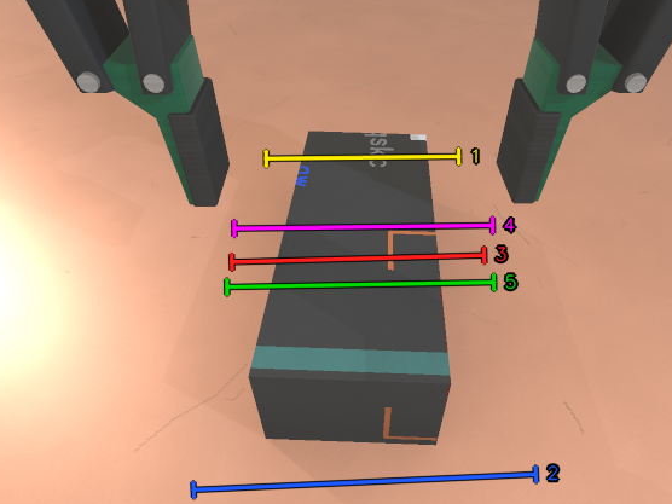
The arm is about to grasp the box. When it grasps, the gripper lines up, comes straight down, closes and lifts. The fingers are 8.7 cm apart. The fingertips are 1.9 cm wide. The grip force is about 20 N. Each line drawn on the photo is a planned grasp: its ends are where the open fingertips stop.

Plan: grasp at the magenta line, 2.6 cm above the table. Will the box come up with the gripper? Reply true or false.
true
